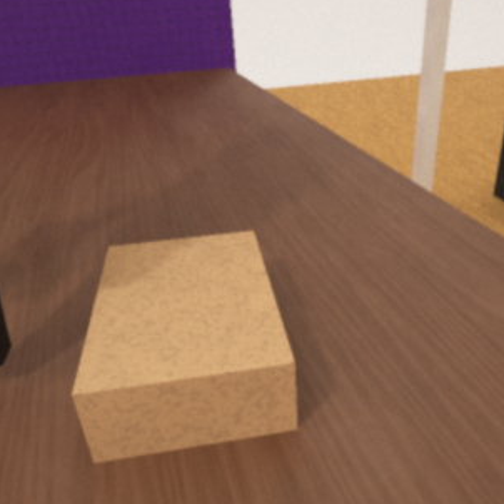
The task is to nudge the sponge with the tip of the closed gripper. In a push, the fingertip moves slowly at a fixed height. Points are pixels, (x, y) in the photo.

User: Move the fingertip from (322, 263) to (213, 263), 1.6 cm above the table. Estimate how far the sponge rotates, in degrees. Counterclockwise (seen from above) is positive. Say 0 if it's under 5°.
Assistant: 21
